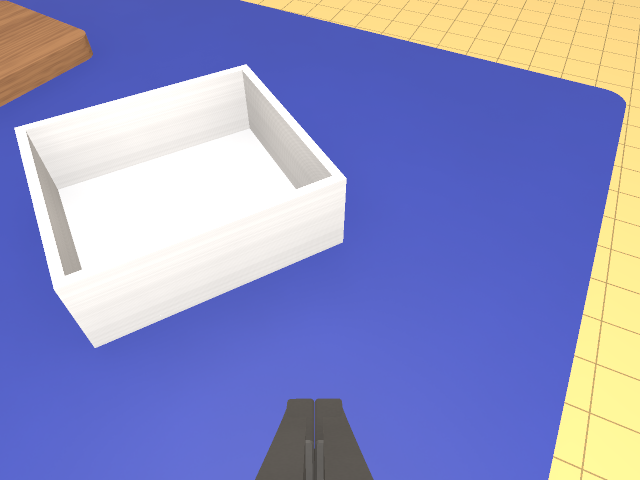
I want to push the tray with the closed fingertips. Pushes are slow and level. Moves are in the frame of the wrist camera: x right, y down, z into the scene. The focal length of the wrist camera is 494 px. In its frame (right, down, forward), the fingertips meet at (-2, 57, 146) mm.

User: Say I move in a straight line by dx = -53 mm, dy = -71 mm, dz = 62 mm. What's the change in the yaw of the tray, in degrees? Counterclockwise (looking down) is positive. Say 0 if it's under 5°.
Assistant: 0
